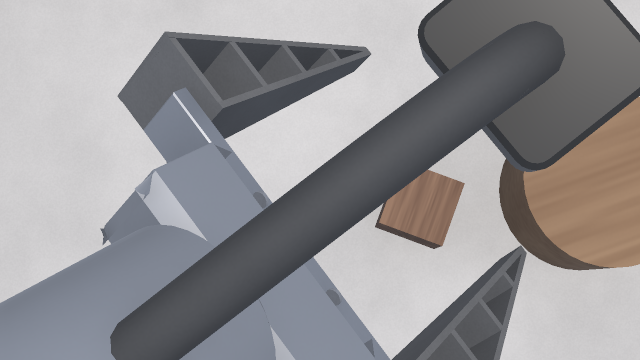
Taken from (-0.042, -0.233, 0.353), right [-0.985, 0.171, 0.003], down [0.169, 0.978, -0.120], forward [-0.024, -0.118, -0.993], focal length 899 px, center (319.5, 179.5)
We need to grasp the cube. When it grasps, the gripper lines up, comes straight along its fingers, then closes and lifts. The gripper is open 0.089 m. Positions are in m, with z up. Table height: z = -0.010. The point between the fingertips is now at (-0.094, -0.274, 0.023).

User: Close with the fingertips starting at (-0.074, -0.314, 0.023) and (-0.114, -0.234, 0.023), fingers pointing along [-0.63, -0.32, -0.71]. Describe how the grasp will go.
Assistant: The fingers miss it, and close on air.
